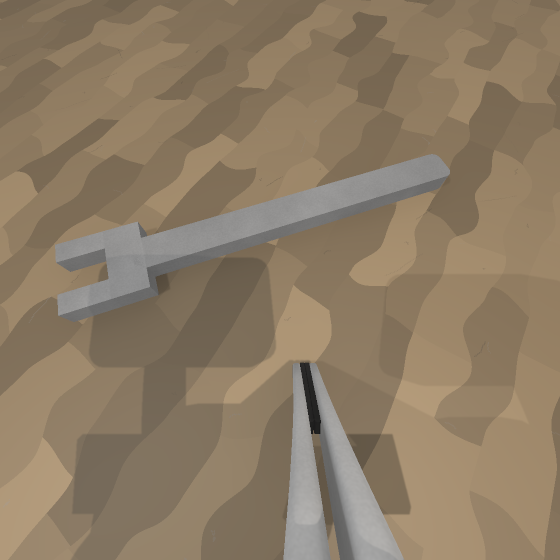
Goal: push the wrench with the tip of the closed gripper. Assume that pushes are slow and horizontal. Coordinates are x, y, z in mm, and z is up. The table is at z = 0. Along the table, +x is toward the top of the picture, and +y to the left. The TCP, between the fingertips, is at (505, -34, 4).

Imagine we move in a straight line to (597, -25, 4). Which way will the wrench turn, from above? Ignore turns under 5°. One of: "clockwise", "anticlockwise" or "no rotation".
anticlockwise

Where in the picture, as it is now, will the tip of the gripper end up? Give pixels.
(281, 193)
